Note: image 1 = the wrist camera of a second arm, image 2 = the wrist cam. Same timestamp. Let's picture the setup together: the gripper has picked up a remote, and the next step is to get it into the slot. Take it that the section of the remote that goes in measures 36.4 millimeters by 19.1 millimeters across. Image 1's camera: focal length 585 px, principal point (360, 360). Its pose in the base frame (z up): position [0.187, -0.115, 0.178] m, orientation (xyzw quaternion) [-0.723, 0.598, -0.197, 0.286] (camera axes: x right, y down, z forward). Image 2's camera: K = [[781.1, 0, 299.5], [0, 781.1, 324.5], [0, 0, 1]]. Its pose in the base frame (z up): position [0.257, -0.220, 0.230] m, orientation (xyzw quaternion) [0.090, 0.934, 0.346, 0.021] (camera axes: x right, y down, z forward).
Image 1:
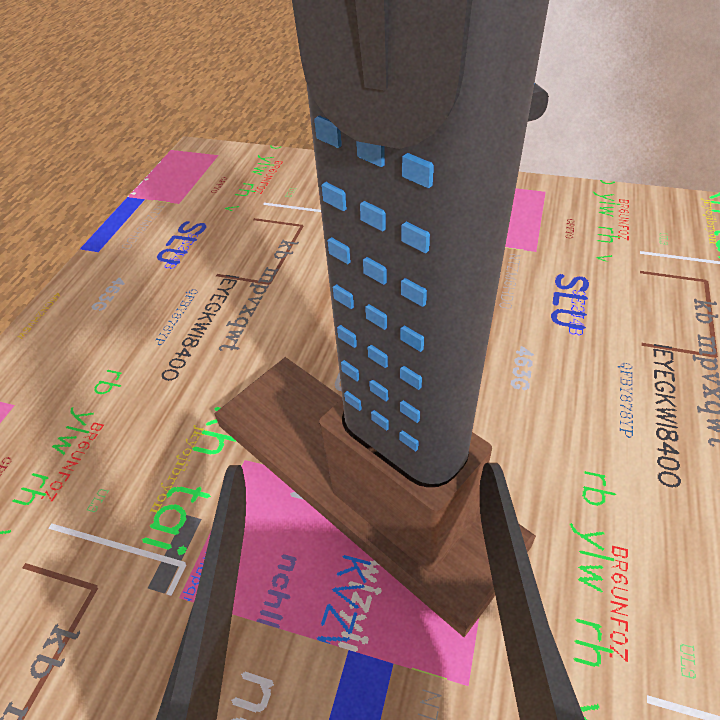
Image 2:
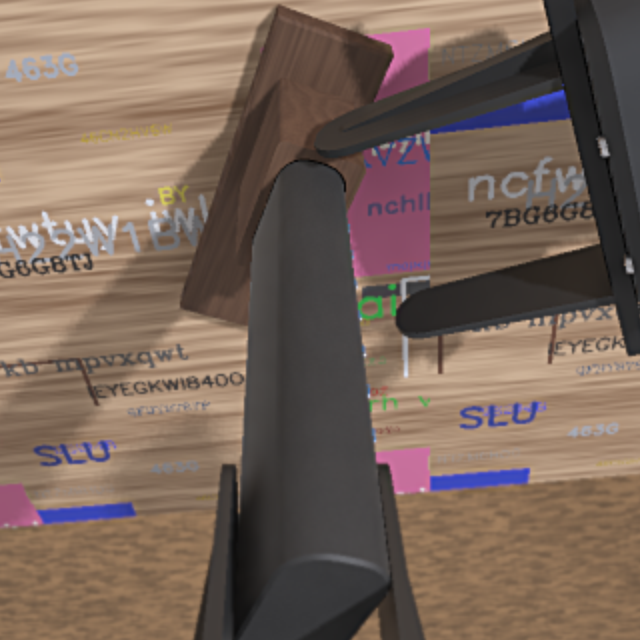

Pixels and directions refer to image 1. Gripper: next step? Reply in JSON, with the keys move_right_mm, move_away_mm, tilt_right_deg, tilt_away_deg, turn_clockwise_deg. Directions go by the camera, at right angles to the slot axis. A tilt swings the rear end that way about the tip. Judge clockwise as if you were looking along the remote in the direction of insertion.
{"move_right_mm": -0.4, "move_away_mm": -0.1, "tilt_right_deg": -1, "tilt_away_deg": 0, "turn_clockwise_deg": 0}

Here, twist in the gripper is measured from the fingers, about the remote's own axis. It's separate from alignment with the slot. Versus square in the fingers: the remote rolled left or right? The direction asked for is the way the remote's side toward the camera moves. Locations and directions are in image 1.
left
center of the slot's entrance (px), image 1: (403, 433)
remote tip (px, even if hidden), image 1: (404, 433)
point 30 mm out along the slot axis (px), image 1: (403, 364)
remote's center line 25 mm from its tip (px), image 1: (406, 376)
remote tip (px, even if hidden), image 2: (297, 217)
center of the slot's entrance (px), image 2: (297, 217)
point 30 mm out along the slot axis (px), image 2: (300, 282)
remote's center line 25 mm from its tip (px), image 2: (298, 269)
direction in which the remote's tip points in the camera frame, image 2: [-0.02, -0.64, 0.77]
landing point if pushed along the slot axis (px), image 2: (297, 216)
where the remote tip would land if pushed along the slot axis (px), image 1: (404, 433)
